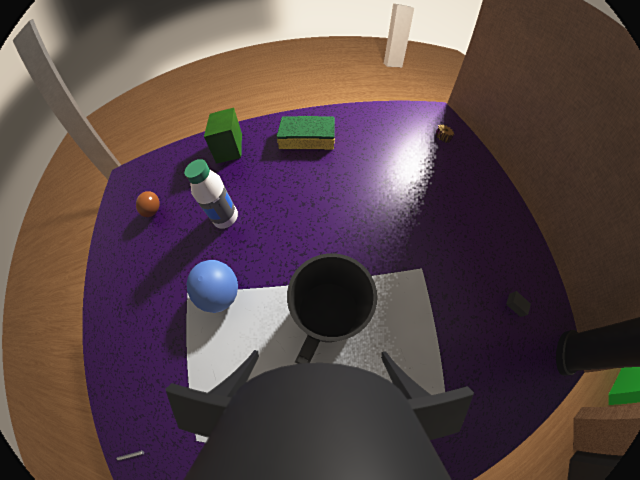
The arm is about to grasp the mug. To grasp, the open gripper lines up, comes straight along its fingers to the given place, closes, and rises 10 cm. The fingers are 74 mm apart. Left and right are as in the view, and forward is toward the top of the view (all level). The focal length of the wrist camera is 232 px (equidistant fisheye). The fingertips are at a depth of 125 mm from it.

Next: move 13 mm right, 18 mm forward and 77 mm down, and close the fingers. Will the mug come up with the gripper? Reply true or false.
true
